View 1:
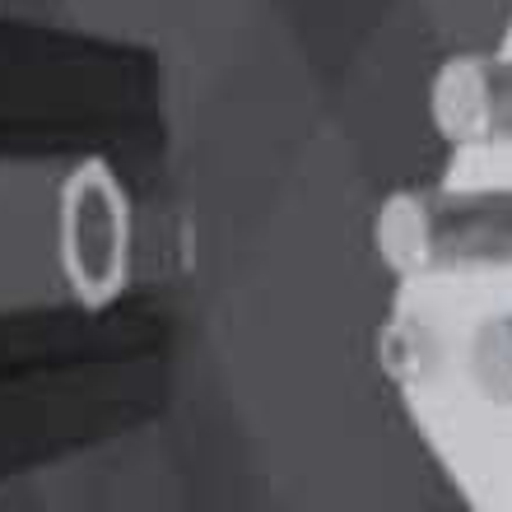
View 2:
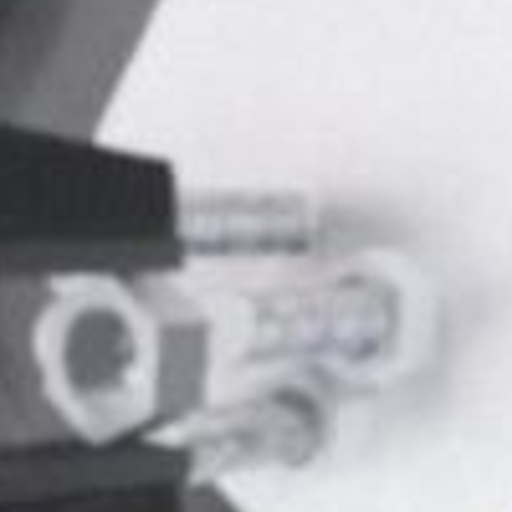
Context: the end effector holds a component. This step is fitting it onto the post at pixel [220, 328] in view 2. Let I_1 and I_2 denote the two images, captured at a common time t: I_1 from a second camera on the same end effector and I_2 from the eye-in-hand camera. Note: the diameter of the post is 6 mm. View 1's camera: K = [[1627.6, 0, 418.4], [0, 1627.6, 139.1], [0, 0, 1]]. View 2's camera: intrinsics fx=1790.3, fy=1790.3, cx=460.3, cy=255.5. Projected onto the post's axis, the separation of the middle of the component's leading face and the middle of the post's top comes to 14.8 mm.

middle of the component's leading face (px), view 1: [160, 229]
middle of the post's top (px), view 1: [401, 234]
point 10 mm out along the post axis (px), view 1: [281, 241]
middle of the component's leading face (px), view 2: [158, 353]
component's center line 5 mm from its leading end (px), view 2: [101, 358]
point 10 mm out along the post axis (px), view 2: [121, 335]
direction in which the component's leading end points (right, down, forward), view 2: [0.58, -0.02, 0.81]
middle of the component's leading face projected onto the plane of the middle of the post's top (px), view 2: [306, 340]
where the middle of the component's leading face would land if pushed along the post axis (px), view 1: [336, 219]
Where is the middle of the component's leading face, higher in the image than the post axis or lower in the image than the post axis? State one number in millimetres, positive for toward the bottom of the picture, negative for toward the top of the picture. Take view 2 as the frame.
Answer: 1.4
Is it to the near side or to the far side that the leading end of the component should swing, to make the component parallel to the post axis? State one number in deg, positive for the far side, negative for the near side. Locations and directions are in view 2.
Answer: 0
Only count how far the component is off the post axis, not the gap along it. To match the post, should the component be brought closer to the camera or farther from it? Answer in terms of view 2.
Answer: Farther
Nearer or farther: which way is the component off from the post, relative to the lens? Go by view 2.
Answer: Nearer
